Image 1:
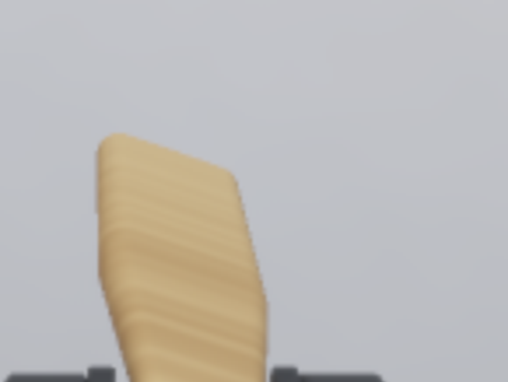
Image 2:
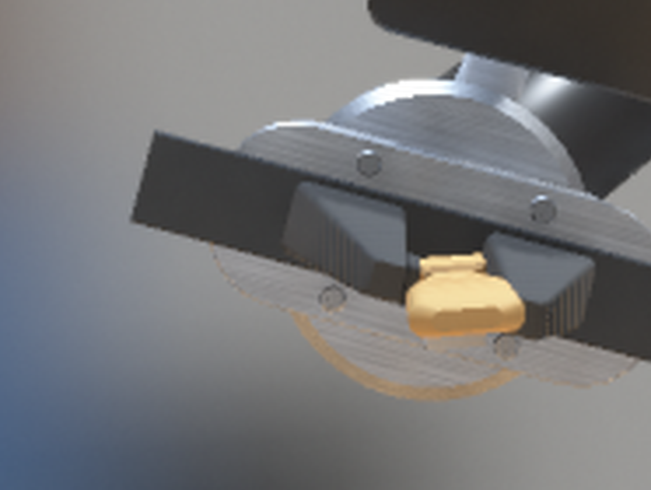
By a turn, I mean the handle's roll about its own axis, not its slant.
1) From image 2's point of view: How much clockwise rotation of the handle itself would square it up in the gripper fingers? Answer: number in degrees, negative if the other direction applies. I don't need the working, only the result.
+19.5

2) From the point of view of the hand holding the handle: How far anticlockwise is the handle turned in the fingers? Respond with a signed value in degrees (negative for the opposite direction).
-19.5

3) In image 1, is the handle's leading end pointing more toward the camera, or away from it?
away

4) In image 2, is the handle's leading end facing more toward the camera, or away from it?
toward
